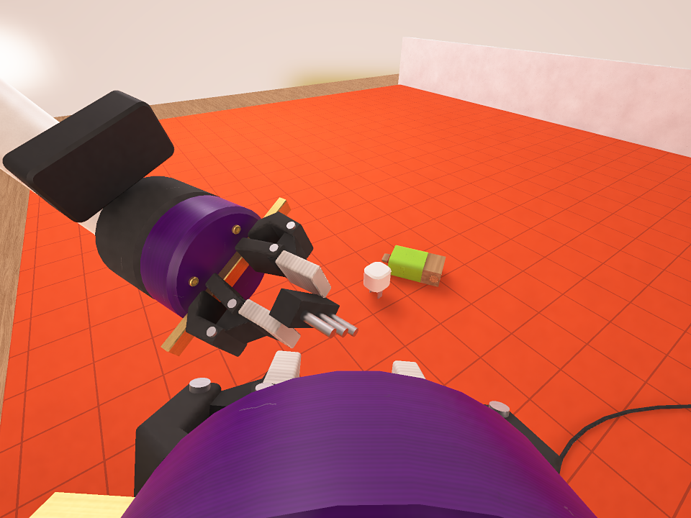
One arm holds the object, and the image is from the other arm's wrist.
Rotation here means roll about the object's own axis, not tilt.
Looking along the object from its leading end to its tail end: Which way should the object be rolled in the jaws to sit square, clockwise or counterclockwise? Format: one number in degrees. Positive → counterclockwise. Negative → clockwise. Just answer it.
-22
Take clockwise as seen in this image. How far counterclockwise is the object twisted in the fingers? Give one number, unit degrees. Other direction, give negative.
+22
